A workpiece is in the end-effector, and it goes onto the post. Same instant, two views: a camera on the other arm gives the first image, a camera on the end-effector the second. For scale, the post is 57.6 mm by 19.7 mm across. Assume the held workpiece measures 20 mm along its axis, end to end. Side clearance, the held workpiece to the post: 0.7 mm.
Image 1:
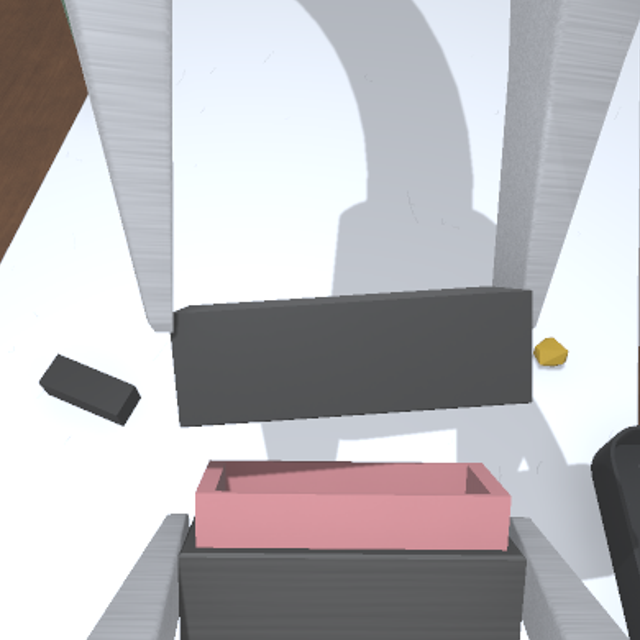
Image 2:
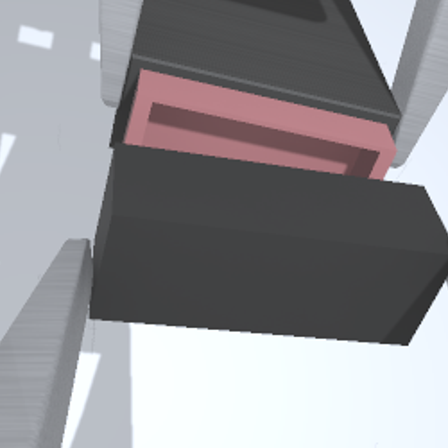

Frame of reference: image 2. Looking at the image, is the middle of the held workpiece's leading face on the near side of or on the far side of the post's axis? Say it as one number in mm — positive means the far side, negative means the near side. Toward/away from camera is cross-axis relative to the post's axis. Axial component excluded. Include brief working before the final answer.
Image 2: leading end at (259,212), post at (258,160)
Image 1: leading end at (350,401), post at (350,476)
Let g be the gap along the axis, d the offset away from image 2's camera, and s the offset to the right in image 2
s ≈ -0.8 mm
In image 2 it looks 10.5 mm out along the axis: 0.59 g + 0.81 d = 10.5
In image 1 it looks 14.6 mm out along the axis: 0.95 g + 0.29 d - 0.15 s = 14.6
Solving: g = 14.5 mm, d = 2.4 mm
So: 2.4
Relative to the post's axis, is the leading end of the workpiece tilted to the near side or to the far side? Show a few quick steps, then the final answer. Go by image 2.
If it were straight, the workpiece would be seen about 40° from end-on
It's seen about 43° from end-on
Its back end leans 43 - 40 = 3° to the far side, so its leading end points to the near side
So: Near side
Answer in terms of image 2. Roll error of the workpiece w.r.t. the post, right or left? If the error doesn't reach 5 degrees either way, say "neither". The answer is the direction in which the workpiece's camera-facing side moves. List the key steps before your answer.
Across its leading end, its midline runs from (104,192) to (400,229)
Matched to the post, that would run from (104,190) to (399,232)
So it's rolled about 1° left
So: neither
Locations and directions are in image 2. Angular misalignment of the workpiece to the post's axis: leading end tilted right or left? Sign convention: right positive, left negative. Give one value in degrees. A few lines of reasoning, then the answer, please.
Leading end at (259,212)
10 mm back along its center line: (267,247)
If it were straight, that would be at (263,246)
The difference has a component of 3.6 px right
At about 5.26 px/mm, that's 3.6 / 5.26 = 0.7 mm
Its back end leans asin(0.7 / 10) = 4° that way, so its leading end points left
So: -4
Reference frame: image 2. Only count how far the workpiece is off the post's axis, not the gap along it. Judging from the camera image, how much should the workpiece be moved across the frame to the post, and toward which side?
0.8 mm toward the right
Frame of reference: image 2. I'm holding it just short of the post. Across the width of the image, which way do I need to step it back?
To the right.
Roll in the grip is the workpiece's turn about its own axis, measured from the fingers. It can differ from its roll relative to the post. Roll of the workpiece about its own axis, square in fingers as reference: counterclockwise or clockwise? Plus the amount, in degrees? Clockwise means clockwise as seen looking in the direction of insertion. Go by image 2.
14 degrees clockwise
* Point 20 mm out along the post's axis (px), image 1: (353,376)
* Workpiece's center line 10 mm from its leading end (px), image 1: (348,350)
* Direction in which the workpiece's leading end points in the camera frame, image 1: [0.06, 0.98, 0.18]
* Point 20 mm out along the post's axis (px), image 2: (264,220)
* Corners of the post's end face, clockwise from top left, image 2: (137,93), (397,150), (364,218), (118,169)
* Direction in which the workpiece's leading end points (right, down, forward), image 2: [-0.11, -0.55, 0.83]
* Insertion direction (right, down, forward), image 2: [-0.04, -0.52, 0.85]
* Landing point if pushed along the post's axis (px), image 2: (255,169)
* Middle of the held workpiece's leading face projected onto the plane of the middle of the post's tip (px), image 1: (348,472)
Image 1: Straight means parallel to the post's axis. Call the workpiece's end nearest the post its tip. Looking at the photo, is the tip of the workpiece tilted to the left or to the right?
To the right.
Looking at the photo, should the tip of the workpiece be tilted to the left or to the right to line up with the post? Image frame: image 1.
To the left.
